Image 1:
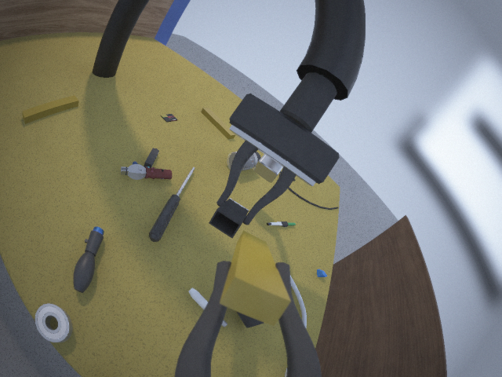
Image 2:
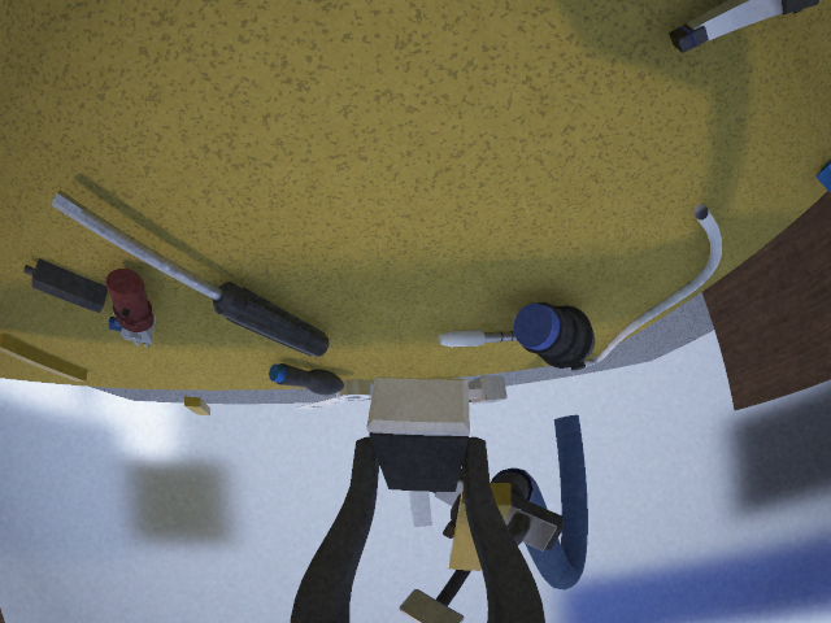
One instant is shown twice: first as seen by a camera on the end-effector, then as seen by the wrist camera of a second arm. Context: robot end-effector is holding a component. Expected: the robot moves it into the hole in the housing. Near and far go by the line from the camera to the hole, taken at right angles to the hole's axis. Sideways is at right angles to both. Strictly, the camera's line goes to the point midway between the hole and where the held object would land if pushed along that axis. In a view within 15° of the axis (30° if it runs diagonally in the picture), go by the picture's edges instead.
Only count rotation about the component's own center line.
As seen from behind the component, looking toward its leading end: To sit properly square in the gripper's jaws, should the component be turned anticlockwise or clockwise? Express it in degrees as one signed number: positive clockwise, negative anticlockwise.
-26

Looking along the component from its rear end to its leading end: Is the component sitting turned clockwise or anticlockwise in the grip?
clockwise

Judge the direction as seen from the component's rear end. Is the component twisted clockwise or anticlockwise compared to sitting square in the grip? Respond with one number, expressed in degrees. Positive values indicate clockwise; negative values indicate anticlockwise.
26
